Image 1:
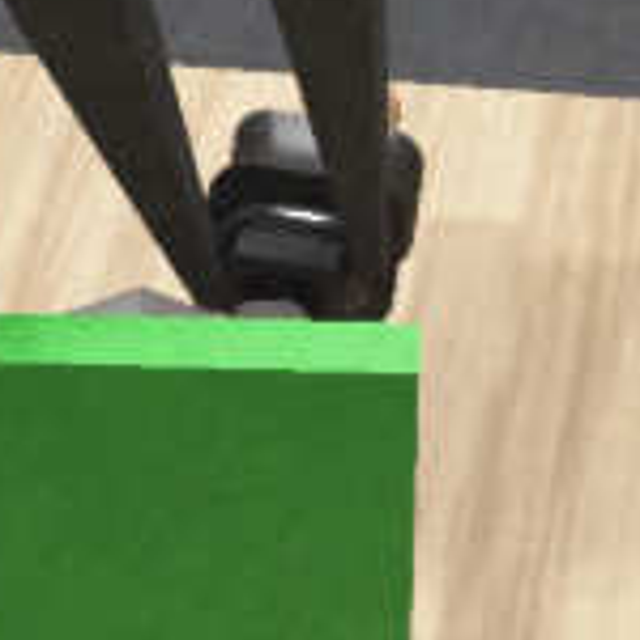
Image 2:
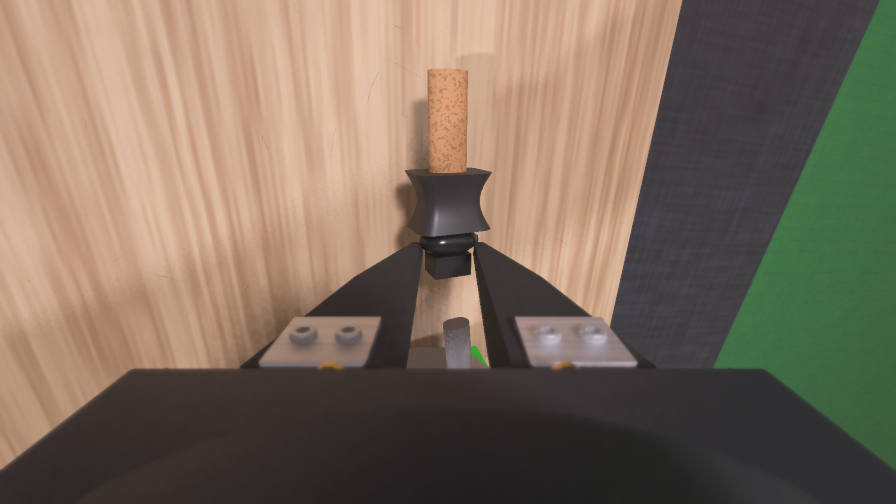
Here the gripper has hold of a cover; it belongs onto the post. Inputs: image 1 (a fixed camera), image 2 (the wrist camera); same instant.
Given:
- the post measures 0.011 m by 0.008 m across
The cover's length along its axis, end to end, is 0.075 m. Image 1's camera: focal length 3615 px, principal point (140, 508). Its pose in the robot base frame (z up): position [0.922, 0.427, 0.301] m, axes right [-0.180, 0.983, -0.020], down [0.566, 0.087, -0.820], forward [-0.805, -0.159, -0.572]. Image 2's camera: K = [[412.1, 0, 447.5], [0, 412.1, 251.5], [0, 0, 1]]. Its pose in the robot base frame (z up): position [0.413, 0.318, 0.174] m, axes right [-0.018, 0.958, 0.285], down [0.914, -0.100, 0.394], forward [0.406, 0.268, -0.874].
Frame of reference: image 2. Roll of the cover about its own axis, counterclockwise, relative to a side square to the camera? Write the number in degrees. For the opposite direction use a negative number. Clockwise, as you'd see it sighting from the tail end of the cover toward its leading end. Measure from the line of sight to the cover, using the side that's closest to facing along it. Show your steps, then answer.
Across its leading end, its midline runs from (429, 275) to (465, 270)
Square to the camera, that would run from (428, 272) to (467, 272)
So it's rolled about 22° counterclockwise
=> 22

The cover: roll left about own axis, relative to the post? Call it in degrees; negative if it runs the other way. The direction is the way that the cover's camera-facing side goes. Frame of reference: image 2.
-6

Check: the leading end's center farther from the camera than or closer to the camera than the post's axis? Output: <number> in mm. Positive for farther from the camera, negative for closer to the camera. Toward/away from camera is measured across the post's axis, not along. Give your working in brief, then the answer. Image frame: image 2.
Image 2: leading end at (447, 272), post at (456, 323)
Image 1: leading end at (280, 300), post at (270, 325)
Let g be the gap along the axis, d the offset away from image 2's camera, and s the offset to the right in image 2
s ≈ -1.6 mm
In image 2 it looks 20.4 mm out along the axis: 0.82 g + 0.58 d = 20.4
In image 1 it looks 3.7 mm out along the axis: 0.53 g - 0.8 d + 0.28 s = 3.7
Solving: g = 19.4 mm, d = 7.7 mm
=> 7.7

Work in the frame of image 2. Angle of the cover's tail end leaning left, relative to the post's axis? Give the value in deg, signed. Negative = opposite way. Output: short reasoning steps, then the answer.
Leading end at (447, 272)
50 mm back along its center line: (447, 144)
If it were straight, that would be at (437, 147)
The difference has a component of 11.1 px right
At about 2.79 px/mm, that's 11.1 / 2.79 = 4.0 mm
Its tail end leans asin(4.0 / 50) = 5° that way, so its leading end points left
=> -5

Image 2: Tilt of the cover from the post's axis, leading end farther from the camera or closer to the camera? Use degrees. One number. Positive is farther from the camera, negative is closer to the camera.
-8

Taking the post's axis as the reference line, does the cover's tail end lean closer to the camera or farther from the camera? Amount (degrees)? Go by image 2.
8° farther

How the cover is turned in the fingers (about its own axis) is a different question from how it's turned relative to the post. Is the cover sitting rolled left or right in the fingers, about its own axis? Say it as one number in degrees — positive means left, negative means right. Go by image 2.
-22

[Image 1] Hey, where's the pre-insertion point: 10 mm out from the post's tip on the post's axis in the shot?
(273, 287)

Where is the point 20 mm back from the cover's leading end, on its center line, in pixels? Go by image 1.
(302, 244)

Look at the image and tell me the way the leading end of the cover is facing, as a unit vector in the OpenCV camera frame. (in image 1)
[-0.20, 0.47, -0.86]

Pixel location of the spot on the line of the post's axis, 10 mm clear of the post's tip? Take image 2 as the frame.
(454, 302)

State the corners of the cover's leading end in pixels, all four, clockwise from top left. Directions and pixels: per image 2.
(424, 270), (459, 265), (471, 275), (435, 280)

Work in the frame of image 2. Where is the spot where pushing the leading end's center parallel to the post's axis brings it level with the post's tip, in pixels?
(451, 312)

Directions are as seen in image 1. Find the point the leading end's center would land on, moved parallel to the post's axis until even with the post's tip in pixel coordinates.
(272, 374)
